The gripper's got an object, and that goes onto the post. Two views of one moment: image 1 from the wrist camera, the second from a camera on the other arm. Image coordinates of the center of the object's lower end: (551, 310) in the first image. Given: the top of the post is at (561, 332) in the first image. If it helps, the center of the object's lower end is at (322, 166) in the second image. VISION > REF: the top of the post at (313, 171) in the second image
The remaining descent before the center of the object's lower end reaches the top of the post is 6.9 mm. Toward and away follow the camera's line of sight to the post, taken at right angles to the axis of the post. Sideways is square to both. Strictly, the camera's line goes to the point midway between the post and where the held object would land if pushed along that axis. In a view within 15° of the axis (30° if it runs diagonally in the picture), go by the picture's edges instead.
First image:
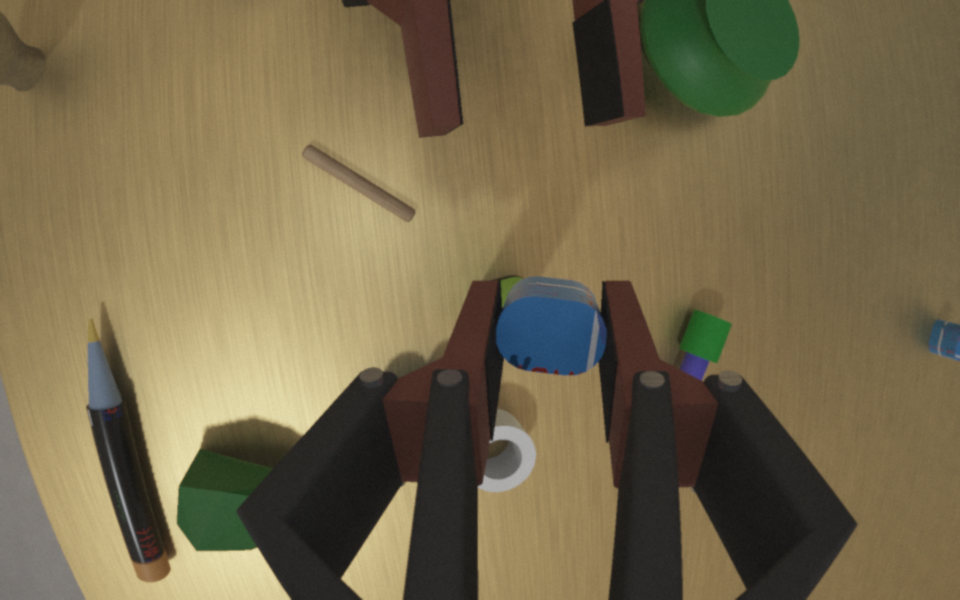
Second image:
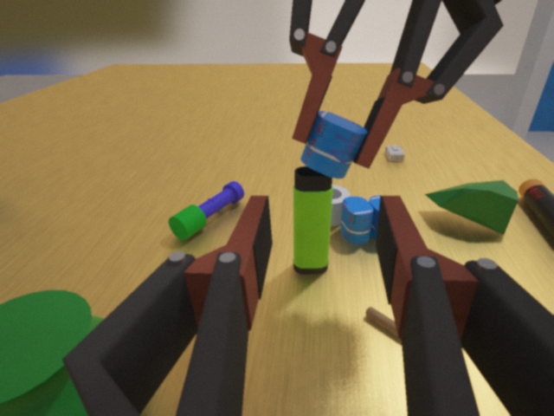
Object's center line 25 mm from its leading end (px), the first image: (551, 336)
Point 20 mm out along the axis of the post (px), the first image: (588, 348)
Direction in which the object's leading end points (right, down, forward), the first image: [0.13, -0.22, 0.97]
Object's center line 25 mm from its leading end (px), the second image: (342, 122)
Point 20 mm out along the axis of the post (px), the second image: (314, 136)
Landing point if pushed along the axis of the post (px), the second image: (322, 178)
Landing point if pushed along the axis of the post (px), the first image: (543, 305)
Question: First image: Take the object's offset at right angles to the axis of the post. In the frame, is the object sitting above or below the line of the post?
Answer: Above
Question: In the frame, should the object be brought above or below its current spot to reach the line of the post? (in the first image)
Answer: Below
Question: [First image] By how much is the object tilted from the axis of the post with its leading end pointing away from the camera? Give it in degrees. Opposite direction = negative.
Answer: 15
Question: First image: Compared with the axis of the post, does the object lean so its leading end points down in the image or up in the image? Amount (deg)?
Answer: Up, 13 deg
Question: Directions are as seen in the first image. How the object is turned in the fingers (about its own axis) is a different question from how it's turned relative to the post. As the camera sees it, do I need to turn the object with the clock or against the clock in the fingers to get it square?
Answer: against
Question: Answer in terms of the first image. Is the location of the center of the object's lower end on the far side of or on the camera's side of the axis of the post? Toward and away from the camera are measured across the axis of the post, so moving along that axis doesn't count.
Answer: Camera's side
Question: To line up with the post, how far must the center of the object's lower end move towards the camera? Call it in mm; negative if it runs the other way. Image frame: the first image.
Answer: -9
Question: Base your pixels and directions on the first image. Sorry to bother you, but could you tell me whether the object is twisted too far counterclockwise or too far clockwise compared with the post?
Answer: Clockwise
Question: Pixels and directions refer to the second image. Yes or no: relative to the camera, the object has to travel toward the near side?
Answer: No
